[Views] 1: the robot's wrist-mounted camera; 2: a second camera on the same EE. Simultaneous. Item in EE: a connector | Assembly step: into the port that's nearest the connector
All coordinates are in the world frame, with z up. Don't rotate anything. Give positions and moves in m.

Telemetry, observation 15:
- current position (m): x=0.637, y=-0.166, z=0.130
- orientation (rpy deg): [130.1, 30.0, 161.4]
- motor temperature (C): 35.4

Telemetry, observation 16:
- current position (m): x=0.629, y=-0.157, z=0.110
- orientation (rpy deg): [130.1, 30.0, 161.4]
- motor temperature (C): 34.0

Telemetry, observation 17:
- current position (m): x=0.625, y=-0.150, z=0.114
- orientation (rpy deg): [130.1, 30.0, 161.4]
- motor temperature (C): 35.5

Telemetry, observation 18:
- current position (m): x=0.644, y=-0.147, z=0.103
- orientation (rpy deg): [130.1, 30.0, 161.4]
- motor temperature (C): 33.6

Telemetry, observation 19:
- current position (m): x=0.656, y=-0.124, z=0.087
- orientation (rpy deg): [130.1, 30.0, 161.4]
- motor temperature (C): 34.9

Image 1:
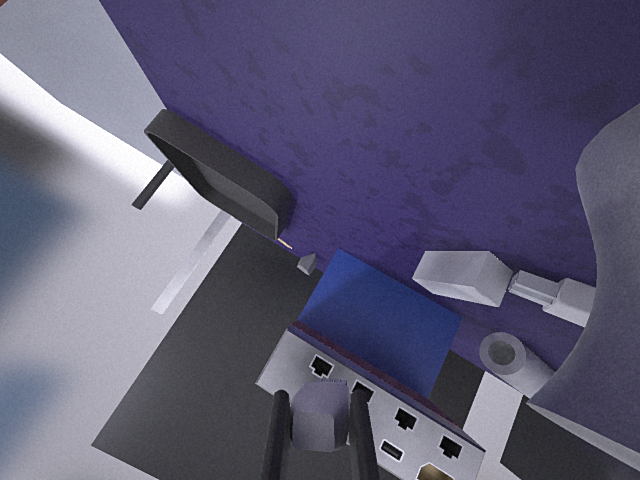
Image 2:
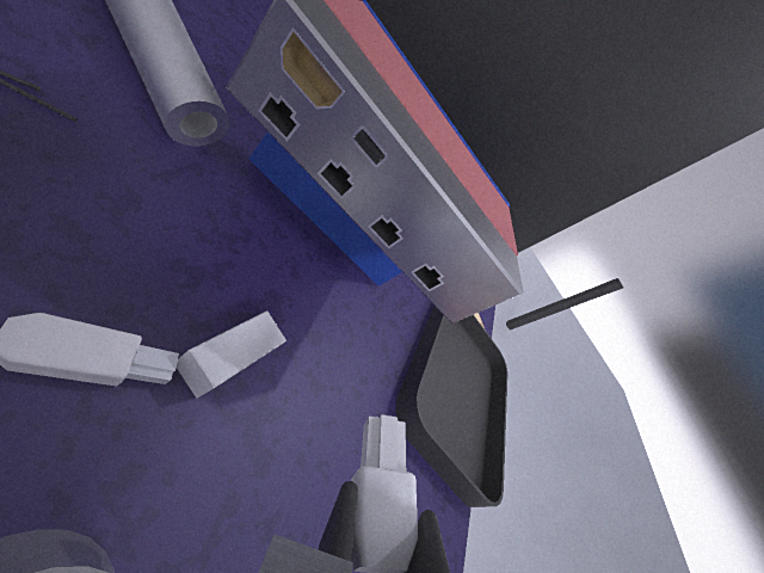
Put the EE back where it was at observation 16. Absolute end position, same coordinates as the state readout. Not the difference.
x=0.629, y=-0.157, z=0.110
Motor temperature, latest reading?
34.9 C
